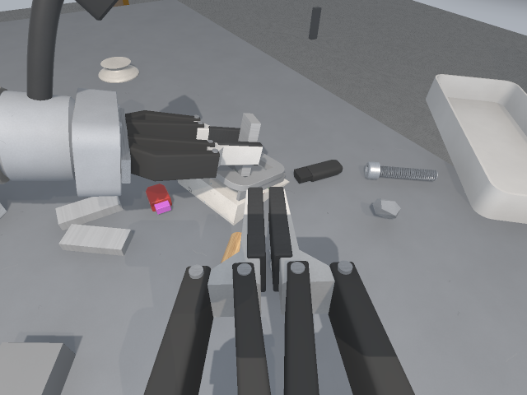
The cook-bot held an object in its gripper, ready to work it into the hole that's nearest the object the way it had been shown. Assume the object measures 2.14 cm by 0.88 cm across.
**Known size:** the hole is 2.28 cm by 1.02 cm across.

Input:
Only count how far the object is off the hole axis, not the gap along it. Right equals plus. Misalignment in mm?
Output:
1.5 mm
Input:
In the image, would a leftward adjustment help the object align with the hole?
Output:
Yes
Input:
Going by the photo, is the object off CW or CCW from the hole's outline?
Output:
It's off 28° CW.
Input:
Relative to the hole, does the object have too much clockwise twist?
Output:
Yes.
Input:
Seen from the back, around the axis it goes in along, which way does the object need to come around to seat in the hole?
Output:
Counterclockwise
